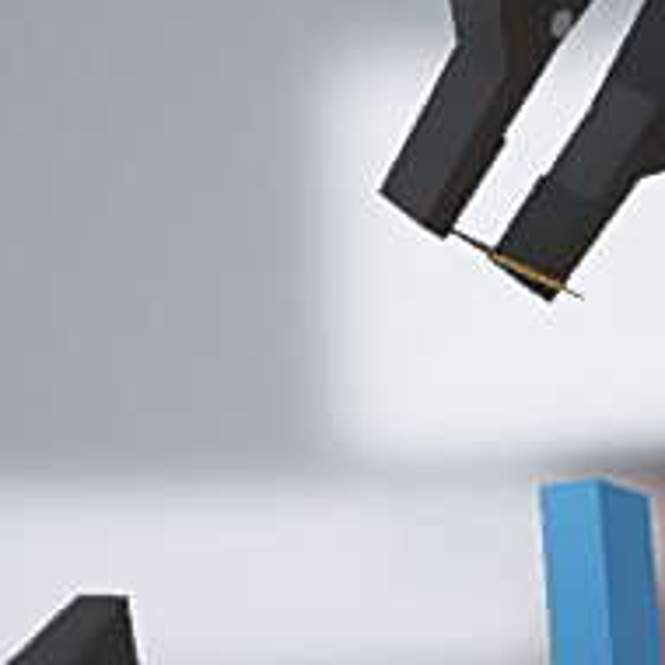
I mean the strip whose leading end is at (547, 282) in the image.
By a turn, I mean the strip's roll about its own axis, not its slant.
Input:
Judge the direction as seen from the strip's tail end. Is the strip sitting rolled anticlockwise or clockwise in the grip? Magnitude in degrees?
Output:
clockwise, 5°
